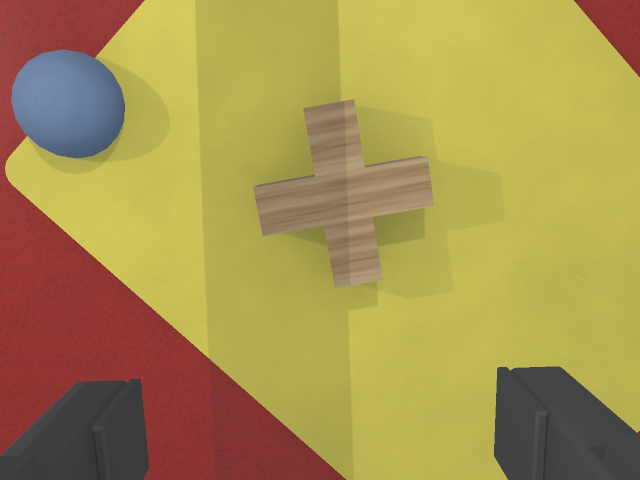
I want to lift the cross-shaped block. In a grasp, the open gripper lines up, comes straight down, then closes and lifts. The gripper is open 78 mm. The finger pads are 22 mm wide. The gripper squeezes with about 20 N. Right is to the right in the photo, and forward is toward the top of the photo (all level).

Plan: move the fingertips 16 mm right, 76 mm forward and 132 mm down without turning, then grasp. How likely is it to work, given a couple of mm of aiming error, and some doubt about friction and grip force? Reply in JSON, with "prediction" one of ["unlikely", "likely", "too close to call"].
{"prediction": "likely"}
